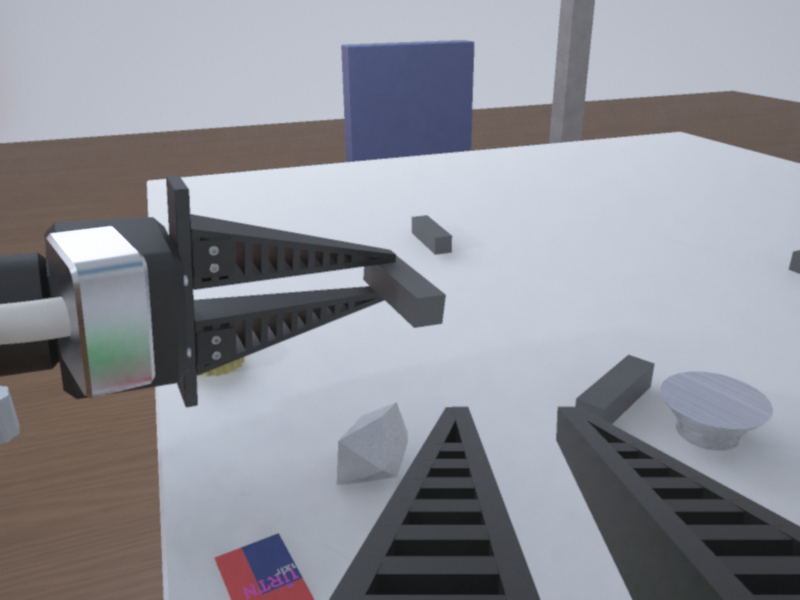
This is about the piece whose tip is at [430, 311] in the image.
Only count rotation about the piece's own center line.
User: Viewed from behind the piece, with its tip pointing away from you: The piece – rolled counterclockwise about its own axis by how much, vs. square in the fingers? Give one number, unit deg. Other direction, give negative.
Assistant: 0
